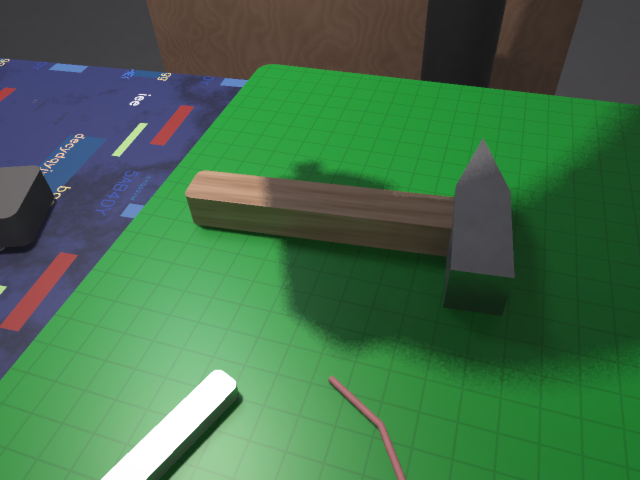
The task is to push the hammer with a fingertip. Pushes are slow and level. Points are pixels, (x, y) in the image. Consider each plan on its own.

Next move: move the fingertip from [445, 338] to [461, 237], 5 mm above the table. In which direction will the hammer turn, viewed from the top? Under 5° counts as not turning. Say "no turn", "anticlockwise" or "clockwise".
no turn

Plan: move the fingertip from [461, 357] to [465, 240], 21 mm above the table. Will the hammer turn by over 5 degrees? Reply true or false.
false

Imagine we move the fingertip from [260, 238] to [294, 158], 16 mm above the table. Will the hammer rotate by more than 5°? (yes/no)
yes
